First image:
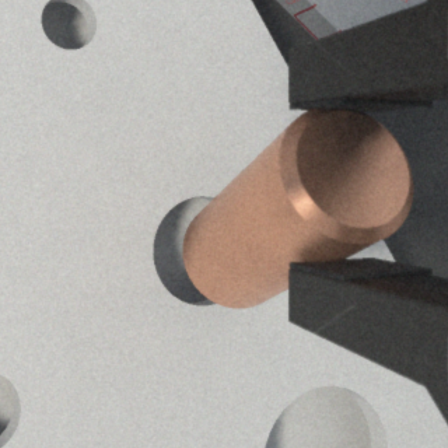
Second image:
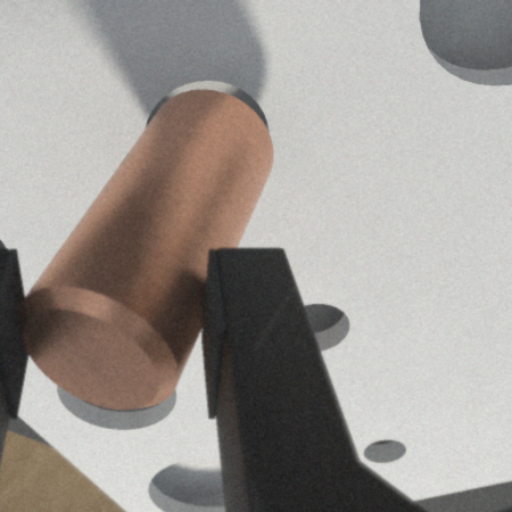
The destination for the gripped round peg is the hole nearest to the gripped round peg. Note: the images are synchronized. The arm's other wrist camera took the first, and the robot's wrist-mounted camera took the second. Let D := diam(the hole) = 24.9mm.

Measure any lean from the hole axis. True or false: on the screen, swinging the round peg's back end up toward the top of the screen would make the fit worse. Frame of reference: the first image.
True
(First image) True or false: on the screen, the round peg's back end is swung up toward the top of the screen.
True
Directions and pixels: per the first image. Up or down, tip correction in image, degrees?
Up 17°
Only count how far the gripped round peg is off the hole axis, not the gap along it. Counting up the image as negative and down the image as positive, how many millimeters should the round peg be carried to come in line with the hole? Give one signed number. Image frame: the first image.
-0.8 mm
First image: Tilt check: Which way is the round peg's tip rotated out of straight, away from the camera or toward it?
The tip is rotated 6° away from the camera.
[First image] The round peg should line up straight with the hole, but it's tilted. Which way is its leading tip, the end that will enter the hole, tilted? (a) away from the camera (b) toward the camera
a
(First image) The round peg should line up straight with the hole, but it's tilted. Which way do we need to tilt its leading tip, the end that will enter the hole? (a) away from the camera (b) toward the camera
b
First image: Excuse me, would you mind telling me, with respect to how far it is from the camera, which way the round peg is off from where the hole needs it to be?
Too far from the camera
